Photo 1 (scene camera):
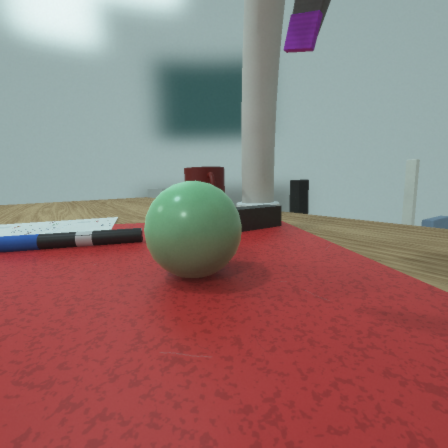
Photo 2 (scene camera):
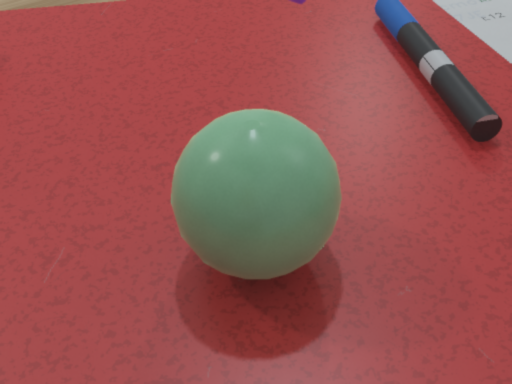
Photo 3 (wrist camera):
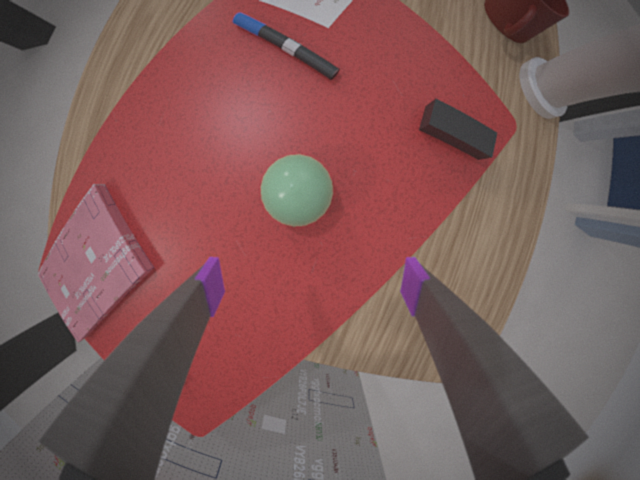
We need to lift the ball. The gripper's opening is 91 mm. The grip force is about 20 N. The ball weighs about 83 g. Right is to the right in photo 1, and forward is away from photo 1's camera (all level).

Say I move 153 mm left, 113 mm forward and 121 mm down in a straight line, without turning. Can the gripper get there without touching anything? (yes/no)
yes
